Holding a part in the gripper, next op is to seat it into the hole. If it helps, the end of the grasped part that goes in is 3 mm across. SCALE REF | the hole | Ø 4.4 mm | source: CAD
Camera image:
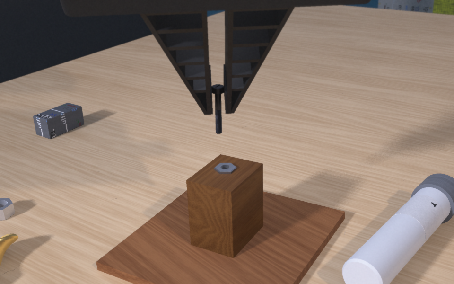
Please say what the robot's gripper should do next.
Move the part 2 mm to the right. Then guide it straight in.
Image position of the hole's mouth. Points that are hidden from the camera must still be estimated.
(225, 166)
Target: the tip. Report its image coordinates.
(218, 132)
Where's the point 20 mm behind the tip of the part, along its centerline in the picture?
(217, 91)
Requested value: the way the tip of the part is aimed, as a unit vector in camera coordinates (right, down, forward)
[0.01, 0.91, 0.41]
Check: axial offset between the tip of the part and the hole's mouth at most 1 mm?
no
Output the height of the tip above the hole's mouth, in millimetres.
18 mm
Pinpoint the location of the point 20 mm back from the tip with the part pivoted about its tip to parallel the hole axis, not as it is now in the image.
(217, 91)
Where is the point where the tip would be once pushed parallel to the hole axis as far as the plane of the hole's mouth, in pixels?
(220, 167)
